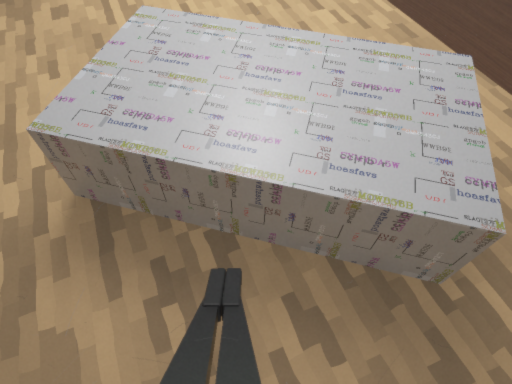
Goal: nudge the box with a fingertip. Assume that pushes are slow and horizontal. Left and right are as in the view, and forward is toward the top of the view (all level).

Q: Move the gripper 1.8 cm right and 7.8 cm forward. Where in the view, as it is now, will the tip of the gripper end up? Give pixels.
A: (264, 148)

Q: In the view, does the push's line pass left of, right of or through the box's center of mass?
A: Through it

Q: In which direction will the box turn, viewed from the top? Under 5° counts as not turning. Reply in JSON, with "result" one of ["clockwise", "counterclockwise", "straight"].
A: {"result": "straight"}

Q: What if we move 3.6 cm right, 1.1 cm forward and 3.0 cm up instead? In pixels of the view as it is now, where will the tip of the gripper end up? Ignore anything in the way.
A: (314, 220)

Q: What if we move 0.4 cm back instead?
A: (225, 285)

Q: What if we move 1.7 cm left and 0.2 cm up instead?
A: (187, 273)

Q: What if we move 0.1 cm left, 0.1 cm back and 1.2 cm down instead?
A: (225, 288)
